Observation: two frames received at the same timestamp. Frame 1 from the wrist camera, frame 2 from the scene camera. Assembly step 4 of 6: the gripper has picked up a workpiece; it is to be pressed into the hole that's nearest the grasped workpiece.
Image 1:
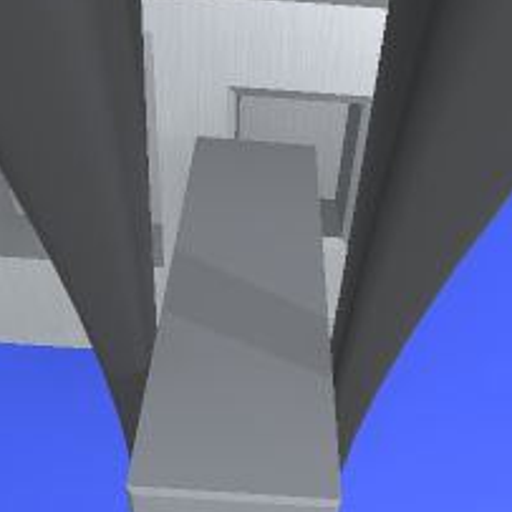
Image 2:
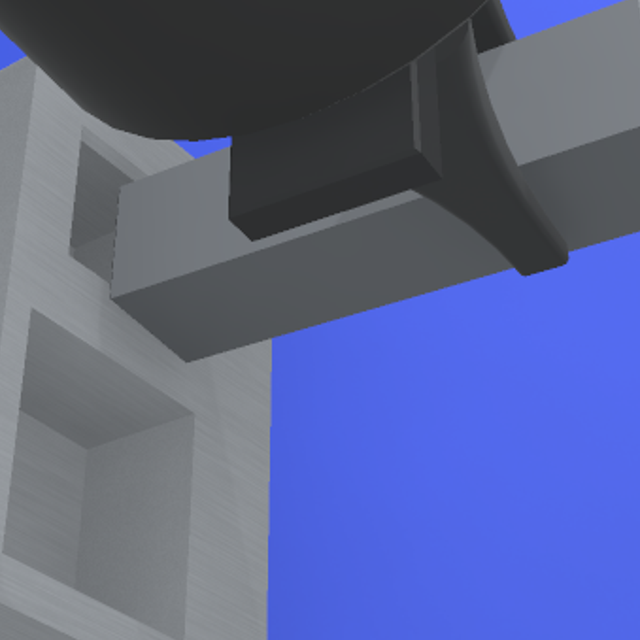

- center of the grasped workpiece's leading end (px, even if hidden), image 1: [252, 202]
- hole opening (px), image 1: [292, 174]
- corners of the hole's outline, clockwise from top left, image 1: [235, 97], [363, 106], [341, 240], [231, 233]
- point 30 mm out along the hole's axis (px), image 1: [295, 236]
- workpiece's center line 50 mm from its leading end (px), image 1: [242, 356]
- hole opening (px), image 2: [128, 226]
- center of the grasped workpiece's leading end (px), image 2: [150, 276]
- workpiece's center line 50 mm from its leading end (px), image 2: [425, 185]
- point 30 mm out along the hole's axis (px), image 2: [273, 163]
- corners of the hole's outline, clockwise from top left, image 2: [87, 136], [175, 204], [168, 316], [75, 251]
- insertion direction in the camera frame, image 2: [-0.75, 0.31, 0.58]
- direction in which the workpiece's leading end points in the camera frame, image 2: [-0.82, 0.27, 0.51]
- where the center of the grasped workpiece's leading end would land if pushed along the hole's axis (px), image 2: [144, 278]
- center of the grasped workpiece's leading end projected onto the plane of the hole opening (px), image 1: [252, 199]

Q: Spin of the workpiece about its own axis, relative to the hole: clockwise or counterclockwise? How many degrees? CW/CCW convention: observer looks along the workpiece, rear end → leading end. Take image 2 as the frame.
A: clockwise, 1°

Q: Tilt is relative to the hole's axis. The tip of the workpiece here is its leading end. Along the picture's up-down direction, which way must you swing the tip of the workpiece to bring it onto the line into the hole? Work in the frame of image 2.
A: Downward

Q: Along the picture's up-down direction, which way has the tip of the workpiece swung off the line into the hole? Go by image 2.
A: Upward

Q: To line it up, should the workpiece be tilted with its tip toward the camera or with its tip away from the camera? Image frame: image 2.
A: Tilt it 4° with its tip away from the camera.

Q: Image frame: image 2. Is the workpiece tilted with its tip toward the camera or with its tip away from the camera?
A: It's tilted 4° with its tip toward the camera.
